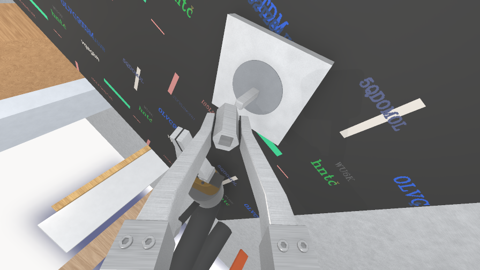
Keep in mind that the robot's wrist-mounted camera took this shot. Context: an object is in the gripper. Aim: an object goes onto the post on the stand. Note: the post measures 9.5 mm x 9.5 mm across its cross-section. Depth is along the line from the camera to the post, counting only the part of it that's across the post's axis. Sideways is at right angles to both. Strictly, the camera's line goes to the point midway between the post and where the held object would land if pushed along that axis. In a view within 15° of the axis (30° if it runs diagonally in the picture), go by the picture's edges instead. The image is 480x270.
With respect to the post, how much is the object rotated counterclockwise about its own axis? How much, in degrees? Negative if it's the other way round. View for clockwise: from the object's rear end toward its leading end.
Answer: -1
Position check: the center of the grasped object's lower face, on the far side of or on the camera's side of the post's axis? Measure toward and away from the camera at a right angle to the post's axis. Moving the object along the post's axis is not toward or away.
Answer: Camera's side
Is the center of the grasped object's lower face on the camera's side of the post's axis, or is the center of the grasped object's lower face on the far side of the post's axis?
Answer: Camera's side
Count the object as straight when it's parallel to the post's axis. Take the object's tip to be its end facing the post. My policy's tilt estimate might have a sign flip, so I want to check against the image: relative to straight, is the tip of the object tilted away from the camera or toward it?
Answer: The tip is tilted away from the camera.
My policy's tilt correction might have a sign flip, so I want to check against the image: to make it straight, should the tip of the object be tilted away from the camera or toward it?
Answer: The tip should be tilted toward the camera.
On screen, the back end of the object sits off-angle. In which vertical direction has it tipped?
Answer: Down
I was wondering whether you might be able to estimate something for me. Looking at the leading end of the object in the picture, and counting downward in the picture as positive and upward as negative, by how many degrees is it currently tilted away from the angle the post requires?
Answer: -22°
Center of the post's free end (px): (237, 105)
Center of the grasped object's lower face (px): (227, 112)
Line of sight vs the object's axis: 30 deg
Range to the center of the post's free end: 18.8 cm
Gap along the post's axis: 23.5 mm
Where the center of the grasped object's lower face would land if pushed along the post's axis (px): (240, 102)
